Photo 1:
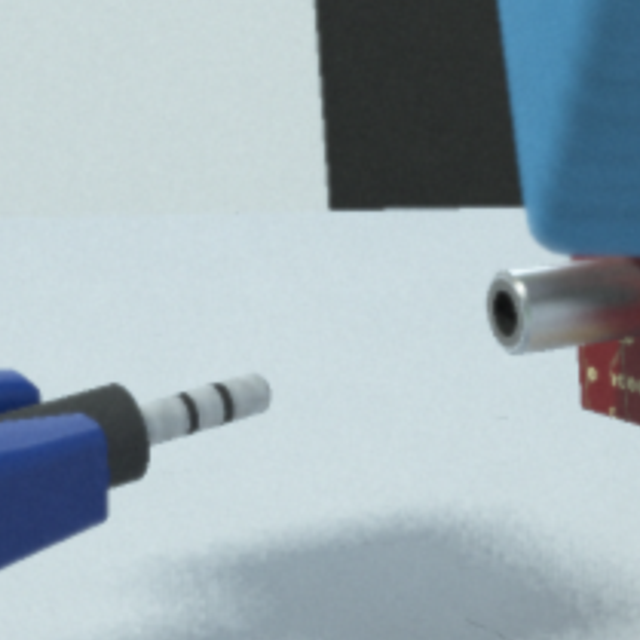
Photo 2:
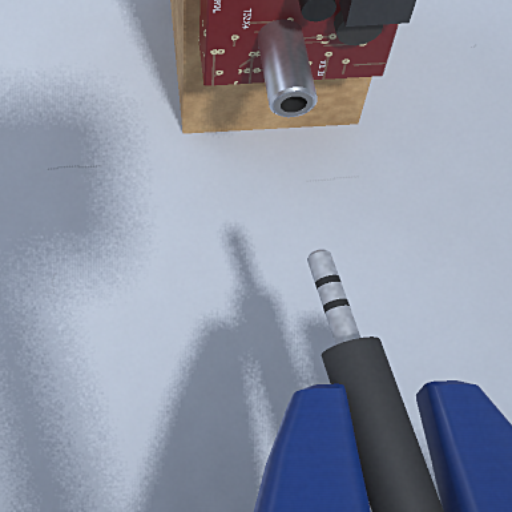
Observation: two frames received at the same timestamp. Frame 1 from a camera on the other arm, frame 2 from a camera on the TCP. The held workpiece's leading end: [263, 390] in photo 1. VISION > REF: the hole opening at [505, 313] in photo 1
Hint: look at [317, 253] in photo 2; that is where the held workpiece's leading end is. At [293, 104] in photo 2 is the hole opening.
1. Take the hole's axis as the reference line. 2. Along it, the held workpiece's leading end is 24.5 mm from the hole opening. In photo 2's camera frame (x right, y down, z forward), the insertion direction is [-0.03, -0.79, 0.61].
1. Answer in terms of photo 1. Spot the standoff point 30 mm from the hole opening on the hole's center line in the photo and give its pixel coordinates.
[201, 357]
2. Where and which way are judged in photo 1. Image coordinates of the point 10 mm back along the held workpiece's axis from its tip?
[165, 419]
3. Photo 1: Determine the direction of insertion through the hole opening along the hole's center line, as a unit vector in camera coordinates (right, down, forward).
[0.92, -0.05, 0.38]
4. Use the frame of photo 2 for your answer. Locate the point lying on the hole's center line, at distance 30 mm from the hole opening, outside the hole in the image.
[328, 276]
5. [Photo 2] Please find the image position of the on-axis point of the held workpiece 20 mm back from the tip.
[366, 392]
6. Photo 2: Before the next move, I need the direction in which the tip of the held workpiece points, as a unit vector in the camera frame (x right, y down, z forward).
[-0.19, -0.82, 0.54]
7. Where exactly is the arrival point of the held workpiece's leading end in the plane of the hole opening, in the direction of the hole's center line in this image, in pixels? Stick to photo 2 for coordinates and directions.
[291, 118]
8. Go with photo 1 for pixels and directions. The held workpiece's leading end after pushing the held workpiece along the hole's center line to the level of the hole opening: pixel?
[508, 353]
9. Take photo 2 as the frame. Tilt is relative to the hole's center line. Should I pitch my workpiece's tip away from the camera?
Yes.
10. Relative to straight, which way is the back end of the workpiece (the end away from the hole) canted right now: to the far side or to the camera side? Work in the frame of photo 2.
Far side
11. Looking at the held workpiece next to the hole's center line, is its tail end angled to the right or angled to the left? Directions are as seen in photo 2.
right
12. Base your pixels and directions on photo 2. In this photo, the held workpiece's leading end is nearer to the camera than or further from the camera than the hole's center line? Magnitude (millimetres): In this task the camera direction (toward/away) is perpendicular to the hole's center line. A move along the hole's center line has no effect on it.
3.5 mm further
